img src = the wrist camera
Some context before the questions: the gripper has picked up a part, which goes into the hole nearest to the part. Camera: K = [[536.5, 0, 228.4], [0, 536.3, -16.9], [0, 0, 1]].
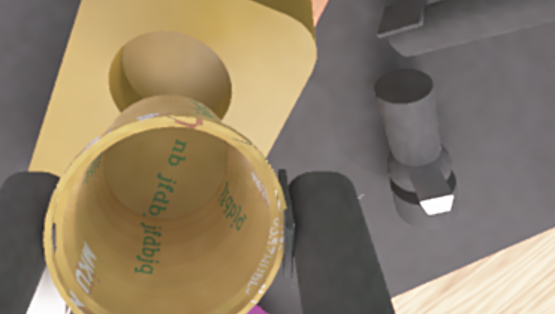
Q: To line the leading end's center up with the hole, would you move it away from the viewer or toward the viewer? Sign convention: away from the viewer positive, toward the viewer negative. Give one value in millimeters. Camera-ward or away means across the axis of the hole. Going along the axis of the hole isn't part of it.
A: -3.5

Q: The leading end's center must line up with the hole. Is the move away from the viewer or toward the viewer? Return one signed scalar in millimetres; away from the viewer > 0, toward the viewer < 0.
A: -3.5

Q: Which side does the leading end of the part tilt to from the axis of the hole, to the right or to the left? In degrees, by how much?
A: left, 7.8°

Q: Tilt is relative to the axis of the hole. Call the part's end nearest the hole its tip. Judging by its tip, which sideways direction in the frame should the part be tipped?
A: Right

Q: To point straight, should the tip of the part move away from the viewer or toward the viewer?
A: toward

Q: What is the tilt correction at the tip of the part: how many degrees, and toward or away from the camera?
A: 19.6° toward the camera

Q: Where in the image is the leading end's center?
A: (166, 158)

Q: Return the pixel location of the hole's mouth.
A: (169, 87)

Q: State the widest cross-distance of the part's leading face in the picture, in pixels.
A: 132 px

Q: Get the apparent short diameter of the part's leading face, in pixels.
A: 123 px

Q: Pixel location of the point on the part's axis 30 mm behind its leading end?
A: (169, 231)

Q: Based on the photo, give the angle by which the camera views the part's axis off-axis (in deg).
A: 23.3°

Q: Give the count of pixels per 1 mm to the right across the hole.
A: 3.9

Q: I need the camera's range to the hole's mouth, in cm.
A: 14.2 cm

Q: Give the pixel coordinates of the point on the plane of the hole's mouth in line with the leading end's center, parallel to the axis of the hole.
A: (184, 104)

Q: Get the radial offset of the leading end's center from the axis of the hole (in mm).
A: 6.2 mm
